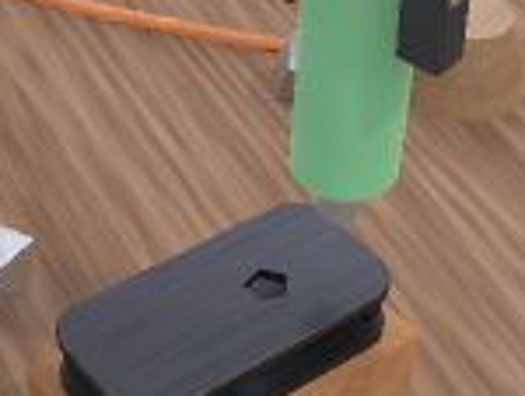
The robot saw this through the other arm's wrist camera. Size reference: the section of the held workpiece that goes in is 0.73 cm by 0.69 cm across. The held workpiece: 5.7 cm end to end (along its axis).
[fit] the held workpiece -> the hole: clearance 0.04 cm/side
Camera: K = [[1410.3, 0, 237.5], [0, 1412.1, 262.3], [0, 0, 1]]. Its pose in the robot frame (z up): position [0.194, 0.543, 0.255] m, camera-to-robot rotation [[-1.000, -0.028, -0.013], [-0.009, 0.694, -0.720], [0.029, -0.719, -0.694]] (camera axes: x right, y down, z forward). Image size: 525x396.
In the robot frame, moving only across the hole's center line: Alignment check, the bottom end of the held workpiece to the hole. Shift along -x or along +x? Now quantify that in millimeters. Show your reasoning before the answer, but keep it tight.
Move right ≈ -11.5 mm, along [-1.00, 0.08, 0.00]
Move to the far side ≈ -9.1 mm, along [-0.08, -1.00, 0.00]
x: -11.5 × -1.0 + -9.1 × -0.08 = 12.2 mm
=> +x, 12.2 mm
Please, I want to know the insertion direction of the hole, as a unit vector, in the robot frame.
[0.00, 0.00, -1.00]
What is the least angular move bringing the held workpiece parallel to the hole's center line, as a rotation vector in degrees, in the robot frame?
[0, 0, 0]
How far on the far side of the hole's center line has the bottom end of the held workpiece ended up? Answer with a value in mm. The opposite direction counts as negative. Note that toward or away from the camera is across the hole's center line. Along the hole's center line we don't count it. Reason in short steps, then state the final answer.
Tip at (339, 212), hole at (267, 284)
Gap along the axis ≈ 10.3 mm
Pushed straight in, it lands at (334, 254)
Its miss has a component of 35.4 px to the far side
Scale that way ≈ 3.9 px/mm
Offset = 35.4 / 3.9 = 9.1 mm
=> 9.1
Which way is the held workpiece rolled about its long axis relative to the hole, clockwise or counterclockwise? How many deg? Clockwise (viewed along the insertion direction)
Unclear from this view: probably between 7 degrees clockwise and 21 degrees counterclockwise. I'd look again from closer, or from another side.
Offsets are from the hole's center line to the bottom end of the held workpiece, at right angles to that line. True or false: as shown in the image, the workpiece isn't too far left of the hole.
True
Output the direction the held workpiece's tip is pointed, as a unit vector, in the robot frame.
[0.00, 0.00, -1.00]
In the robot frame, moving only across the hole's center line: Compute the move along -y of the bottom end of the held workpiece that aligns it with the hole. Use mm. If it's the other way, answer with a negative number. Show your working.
Move right ≈ -11.5 mm, along [-1.00, 0.08, 0.00]
Move to the far side ≈ -9.1 mm, along [-0.08, -1.00, 0.00]
y: -11.5 × 0.08 + -9.1 × -1.0 = 8.2 mm
=> -8.2
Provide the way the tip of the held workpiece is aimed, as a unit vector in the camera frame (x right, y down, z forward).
[-0.03, 0.72, 0.69]
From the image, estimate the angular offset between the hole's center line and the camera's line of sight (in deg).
45 degrees
